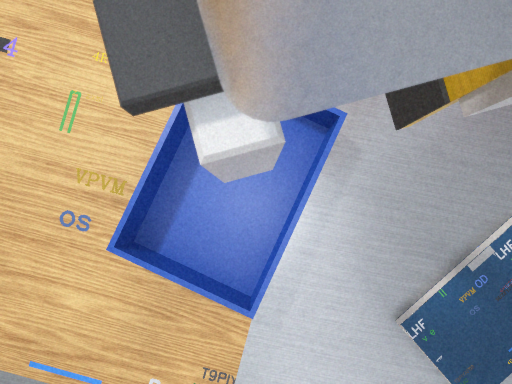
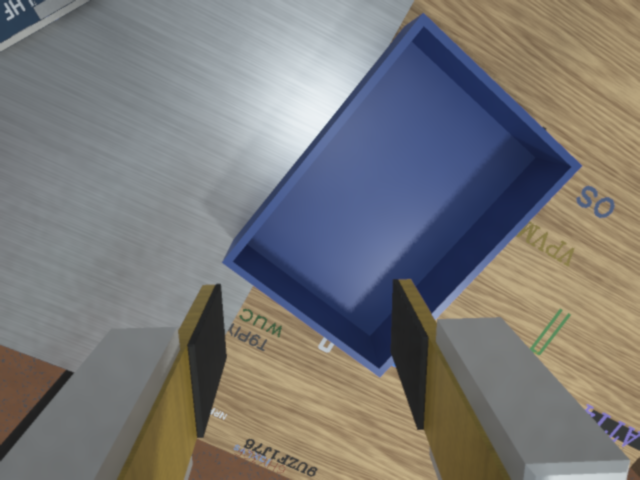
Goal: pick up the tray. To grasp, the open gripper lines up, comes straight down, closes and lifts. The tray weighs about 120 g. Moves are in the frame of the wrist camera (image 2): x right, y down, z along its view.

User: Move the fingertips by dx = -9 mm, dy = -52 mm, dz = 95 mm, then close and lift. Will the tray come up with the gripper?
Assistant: No.

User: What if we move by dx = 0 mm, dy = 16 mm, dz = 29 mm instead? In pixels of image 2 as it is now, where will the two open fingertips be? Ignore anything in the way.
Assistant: [240, 352] and [379, 347]

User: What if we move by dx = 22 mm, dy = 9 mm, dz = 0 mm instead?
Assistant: [299, 352] and [466, 347]

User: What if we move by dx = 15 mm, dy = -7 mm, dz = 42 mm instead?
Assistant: [286, 285] and [414, 281]

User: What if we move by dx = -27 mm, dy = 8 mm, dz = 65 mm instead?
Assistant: [190, 314] and [305, 310]
